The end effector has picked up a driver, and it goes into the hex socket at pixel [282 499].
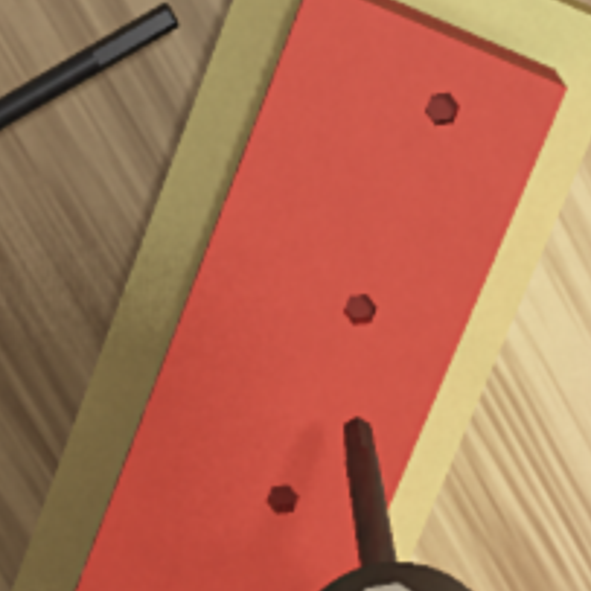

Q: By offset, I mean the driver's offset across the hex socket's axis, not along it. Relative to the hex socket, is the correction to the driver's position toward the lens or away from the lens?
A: Away from the lens
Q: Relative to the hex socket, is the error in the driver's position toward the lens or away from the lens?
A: Toward the lens
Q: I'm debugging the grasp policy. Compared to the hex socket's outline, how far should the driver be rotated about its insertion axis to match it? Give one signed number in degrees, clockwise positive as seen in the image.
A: 23°
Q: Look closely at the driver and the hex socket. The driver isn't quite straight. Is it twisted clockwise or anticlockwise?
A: anticlockwise
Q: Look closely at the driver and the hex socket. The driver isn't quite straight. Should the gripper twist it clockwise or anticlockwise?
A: clockwise
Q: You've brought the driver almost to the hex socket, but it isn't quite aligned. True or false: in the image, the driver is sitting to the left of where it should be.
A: False
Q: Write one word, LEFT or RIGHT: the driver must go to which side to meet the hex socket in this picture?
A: LEFT
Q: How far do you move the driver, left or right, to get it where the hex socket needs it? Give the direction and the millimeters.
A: 7.3 mm left
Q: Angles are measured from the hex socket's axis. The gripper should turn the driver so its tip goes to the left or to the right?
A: So the tip goes to the right.
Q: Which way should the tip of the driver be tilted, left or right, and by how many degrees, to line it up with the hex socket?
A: Right, 3 degrees
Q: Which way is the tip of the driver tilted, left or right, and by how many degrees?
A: Left, 3 degrees
